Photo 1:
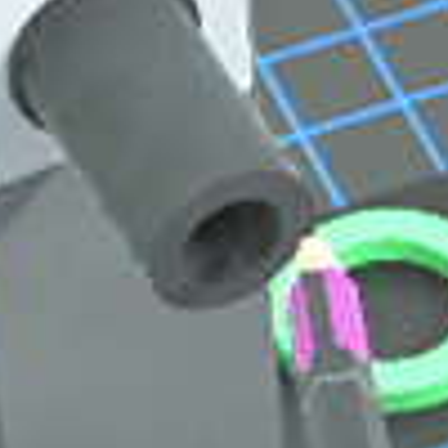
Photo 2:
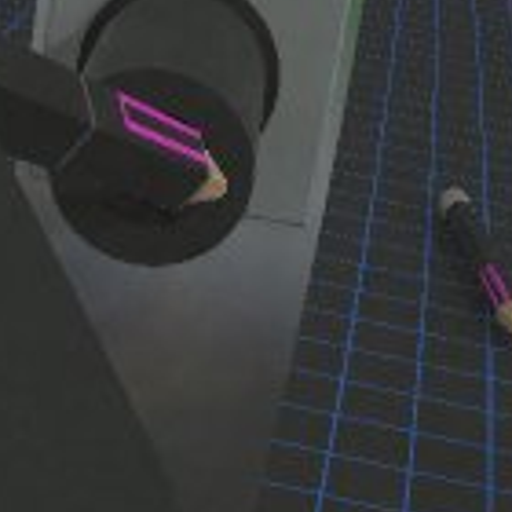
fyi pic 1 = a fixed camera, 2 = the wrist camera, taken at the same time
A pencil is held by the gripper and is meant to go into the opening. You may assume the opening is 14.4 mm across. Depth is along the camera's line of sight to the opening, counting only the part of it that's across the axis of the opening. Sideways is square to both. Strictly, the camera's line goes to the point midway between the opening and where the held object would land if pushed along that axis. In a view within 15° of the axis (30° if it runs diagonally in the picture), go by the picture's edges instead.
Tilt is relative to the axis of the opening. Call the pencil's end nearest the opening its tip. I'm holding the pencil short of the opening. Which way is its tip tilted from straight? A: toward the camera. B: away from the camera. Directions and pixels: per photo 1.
B
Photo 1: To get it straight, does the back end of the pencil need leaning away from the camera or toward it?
Away from the camera
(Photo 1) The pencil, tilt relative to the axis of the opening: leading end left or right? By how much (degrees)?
right, 10.3 degrees
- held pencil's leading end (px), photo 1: x=308, y=230
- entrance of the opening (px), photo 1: x=232, y=240
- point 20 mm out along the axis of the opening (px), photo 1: x=302, y=344
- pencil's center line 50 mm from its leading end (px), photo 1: x=340, y=405
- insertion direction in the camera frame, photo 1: [-0.47, -0.69, 0.55]
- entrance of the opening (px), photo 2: x=150, y=169
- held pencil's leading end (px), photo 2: x=228, y=191
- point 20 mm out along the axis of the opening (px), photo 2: x=130, y=233
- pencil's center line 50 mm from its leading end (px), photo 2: x=48, y=117
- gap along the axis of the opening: 3 mm
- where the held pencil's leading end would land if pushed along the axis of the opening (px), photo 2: x=230, y=181
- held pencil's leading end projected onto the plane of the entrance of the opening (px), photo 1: x=297, y=213
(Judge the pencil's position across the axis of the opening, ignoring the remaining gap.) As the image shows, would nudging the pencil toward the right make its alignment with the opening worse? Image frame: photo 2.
Yes
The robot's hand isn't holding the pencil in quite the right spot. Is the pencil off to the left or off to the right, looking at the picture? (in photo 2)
It's off to the right.
